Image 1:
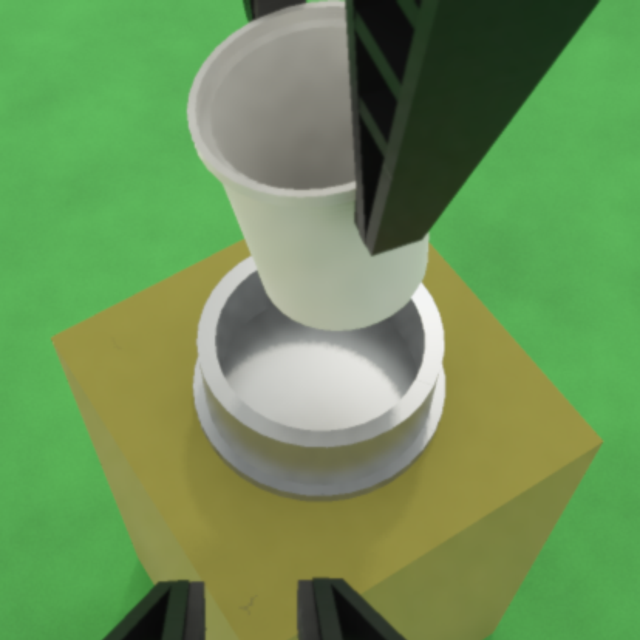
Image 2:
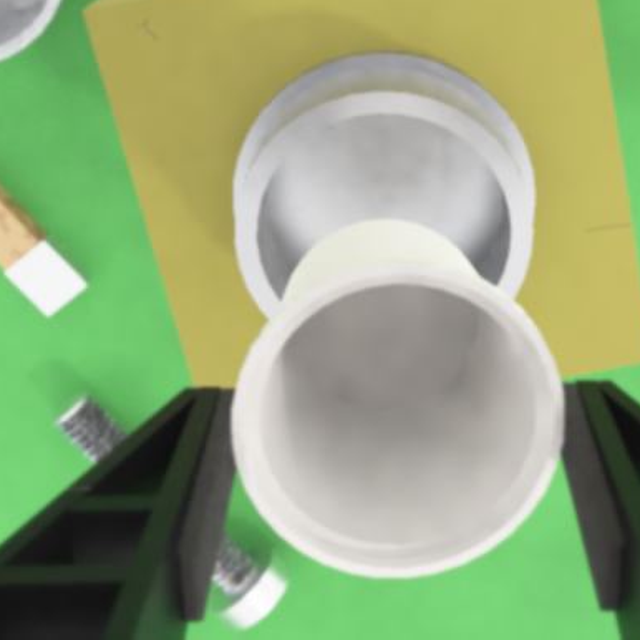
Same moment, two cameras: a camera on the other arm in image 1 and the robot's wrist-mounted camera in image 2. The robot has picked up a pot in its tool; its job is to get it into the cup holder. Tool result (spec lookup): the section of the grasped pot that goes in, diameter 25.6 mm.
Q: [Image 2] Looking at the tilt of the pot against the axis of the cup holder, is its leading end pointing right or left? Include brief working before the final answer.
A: Leading end at [384, 318]
30 mm back along its center line: [397, 407]
If it were straight, that would be at [382, 440]
The difference has a component of 14.5 px right
At about 9.77 px/mm, that's 14.5 / 9.77 = 1.5 mm
Its rear end leans asin(1.5 / 30) = 3° that way, so its leading end points left
Answer: Left
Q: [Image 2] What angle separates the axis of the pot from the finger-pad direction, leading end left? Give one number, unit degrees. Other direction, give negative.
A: 3
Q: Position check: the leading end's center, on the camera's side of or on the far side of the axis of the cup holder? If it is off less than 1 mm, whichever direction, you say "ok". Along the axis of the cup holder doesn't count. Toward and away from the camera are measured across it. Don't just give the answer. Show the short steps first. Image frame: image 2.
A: Image 2: leading end at [384, 318], cup holder at [384, 236]
Image 1: leading end at [343, 260], cup holder at [320, 336]
Let g be the gap along the axis, d the offset away from image 2's camera, and s the offset to the right in image 2
s ≈ 0.0 mm
In image 2 it looks 10.3 mm out along the axis: 0.36 g + 0.93 d = 10.3
In image 1 it looks 11.8 mm out along the axis: 0.54 g + 0.32 d + 0.78 s = 11.8
Solving: g = 19.8 mm, d = 3.4 mm
Answer: Far side
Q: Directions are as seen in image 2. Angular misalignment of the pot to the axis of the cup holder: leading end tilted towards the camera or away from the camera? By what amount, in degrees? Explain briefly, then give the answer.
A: Leading end at [384, 318]
30 mm back along its center line: [397, 407]
If it were straight, that would be at [382, 440]
The difference has a component of 31.8 px towards the camera
At about 8.64 px/mm, that's 31.8 / 8.64 = 3.7 mm
Its rear end leans asin(3.7 / 30) = 7° that way, so its leading end points away from the camera
Answer: Away, 7°
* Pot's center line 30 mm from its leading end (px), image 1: [320, 119]
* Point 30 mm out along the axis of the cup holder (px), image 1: [323, 225]
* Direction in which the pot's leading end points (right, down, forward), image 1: [0.14, 0.47, 0.87]
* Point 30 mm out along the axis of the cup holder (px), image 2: [383, 327]
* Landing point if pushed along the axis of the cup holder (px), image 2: [384, 259]
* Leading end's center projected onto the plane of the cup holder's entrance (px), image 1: [338, 330]
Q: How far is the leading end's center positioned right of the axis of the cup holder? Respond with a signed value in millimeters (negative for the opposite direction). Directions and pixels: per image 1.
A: 3.1
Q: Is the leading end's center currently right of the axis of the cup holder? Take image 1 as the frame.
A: Yes
